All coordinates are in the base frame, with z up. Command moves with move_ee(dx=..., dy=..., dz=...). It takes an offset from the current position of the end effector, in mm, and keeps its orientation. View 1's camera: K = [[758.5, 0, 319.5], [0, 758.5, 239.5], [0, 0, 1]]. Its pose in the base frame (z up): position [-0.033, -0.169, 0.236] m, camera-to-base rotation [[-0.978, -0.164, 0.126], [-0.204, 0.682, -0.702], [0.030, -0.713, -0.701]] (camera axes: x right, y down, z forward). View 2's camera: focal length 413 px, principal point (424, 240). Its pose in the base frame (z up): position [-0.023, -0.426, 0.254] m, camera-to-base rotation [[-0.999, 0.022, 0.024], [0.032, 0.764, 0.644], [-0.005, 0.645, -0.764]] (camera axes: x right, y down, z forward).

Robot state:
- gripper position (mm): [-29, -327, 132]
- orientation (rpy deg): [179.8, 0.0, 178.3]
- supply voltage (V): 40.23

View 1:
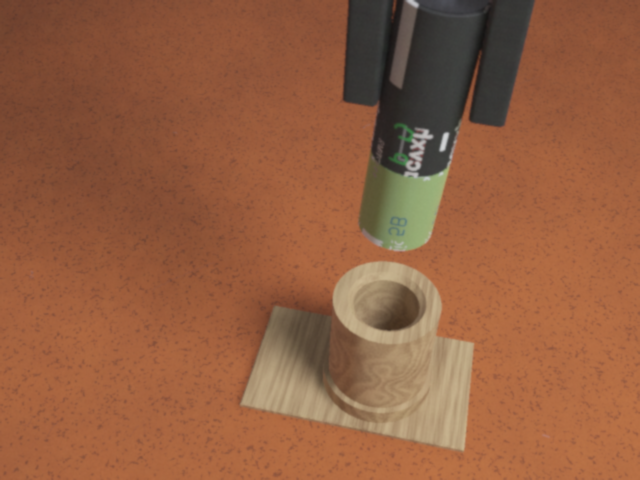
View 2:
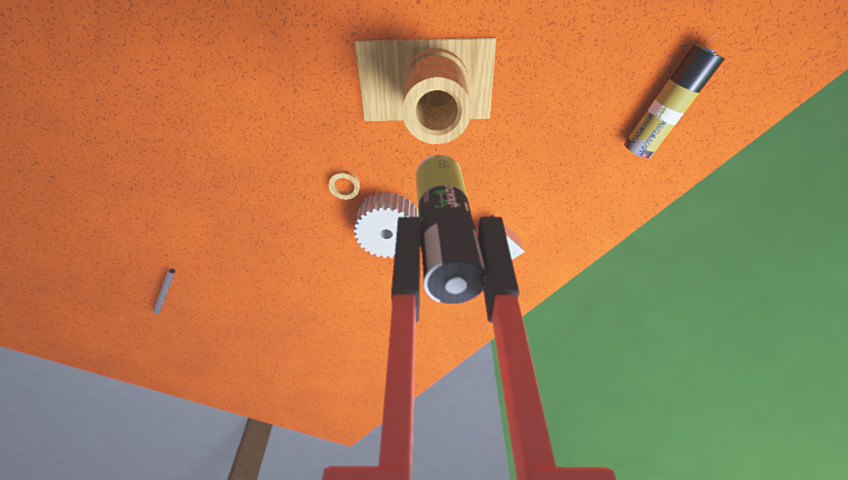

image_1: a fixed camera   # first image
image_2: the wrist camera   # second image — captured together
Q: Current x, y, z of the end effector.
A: [-29, -327, 132]

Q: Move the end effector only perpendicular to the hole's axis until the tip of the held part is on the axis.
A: move_ee(dx=0, dy=-11, dz=0)

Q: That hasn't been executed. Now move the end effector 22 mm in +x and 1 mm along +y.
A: move_ee(dx=22, dy=1, dz=0)
